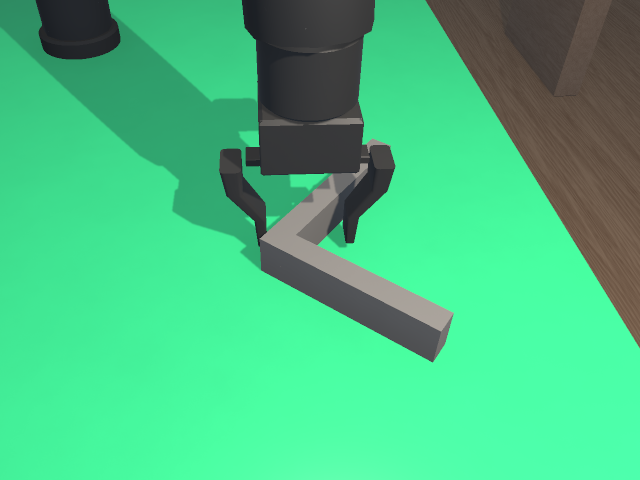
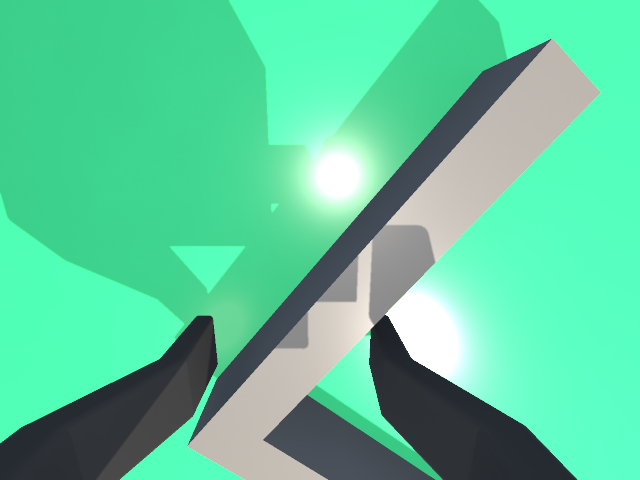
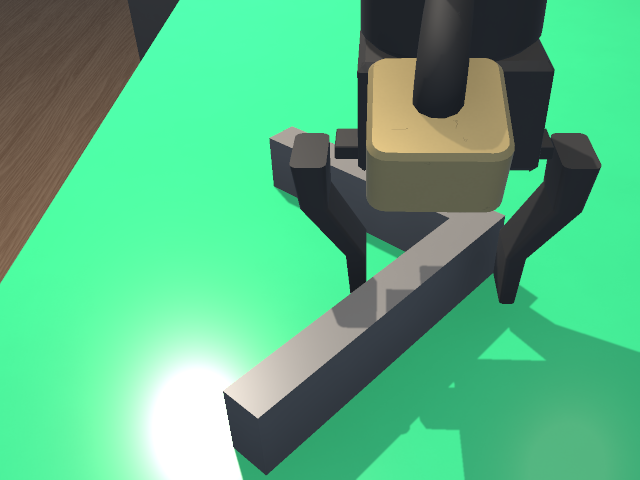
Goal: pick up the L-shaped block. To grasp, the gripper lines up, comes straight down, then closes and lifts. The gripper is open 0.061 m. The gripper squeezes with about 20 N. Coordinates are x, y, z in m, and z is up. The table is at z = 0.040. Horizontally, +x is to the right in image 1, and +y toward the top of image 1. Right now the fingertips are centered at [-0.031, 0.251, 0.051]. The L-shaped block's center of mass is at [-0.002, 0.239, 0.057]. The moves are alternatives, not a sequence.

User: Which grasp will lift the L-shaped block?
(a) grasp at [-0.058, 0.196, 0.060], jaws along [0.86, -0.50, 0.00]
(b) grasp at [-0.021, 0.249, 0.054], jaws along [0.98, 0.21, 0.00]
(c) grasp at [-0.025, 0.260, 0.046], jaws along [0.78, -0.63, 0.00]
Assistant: (c)
